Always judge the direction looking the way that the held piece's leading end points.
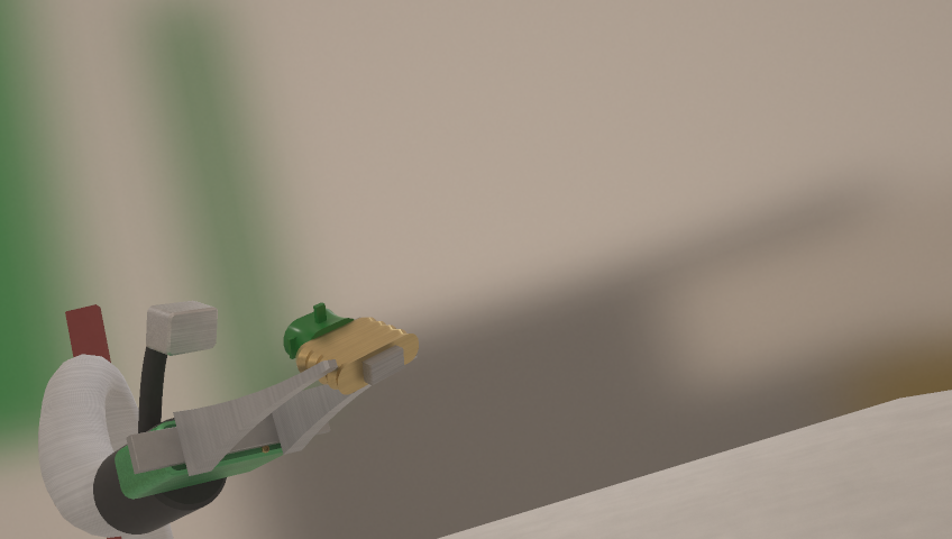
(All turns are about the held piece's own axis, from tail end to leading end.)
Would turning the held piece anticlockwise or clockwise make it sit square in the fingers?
anticlockwise
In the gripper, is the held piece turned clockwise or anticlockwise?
clockwise
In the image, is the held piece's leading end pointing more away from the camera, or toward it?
toward
